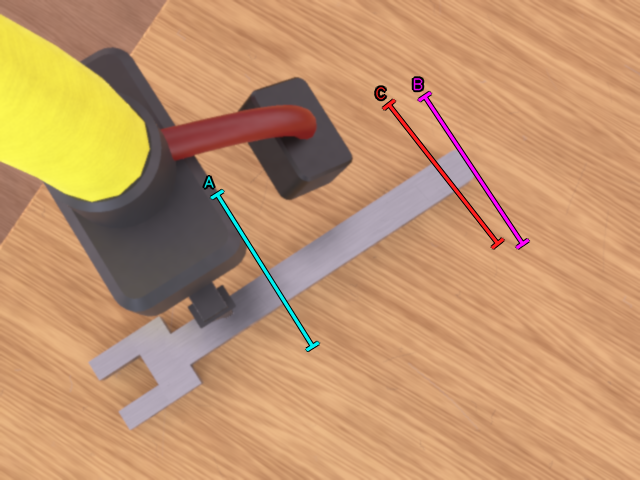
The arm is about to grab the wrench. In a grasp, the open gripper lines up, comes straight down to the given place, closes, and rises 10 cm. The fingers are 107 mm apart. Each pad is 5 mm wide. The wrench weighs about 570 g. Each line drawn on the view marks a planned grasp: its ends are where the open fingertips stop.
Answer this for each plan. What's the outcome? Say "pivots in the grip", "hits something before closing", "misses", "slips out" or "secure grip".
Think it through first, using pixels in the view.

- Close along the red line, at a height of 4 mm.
Open fingertips: (388, 104) and (497, 243)
Way in: clear.
The fingers overlap it by 8 mm from their tips.
Width at the pads: 20 mm
Once gripped, the pads press on it head-on.
Weight: about 570 g
Center of mass: (275, 288), 122 mm horizontally from the middle of where it's gripped
That's more twist than the pads can resist.
Answer: pivots in the grip
